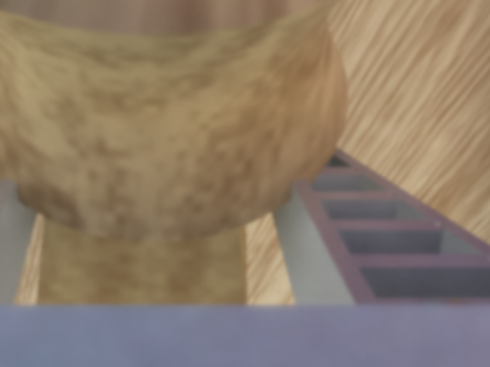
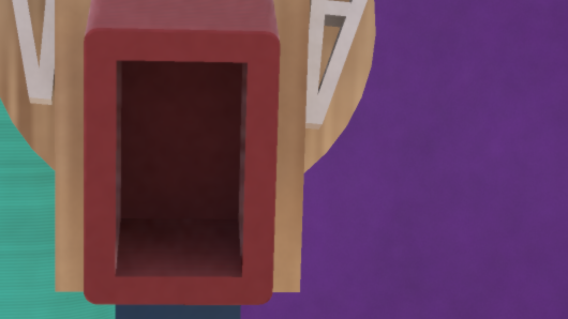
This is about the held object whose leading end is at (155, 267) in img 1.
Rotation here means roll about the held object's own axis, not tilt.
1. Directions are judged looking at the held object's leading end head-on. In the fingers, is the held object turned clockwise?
no
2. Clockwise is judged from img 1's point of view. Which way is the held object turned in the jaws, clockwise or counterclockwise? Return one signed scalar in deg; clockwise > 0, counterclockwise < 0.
5
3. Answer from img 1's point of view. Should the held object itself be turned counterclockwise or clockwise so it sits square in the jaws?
counterclockwise
